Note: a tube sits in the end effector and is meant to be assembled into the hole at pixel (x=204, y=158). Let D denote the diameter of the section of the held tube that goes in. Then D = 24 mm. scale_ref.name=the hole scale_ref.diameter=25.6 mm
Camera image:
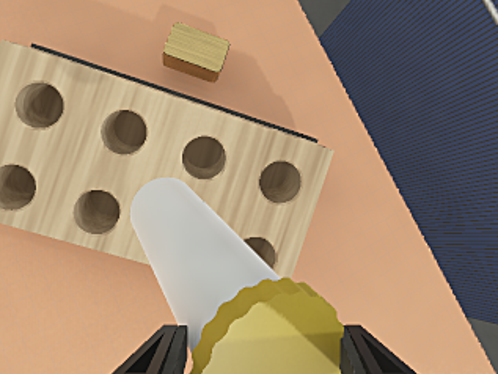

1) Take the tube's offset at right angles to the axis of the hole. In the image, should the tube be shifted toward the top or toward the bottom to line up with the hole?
Toward the top

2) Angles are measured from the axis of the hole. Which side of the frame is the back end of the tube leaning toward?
Right

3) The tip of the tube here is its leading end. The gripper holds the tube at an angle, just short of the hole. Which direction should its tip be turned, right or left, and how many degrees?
Right, 18 degrees

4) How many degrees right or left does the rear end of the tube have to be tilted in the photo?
18° left.

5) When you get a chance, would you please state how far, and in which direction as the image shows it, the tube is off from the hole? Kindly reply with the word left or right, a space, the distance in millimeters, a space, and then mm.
left 16.3 mm

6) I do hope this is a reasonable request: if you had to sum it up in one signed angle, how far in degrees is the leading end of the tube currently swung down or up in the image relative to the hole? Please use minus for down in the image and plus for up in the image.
+5°
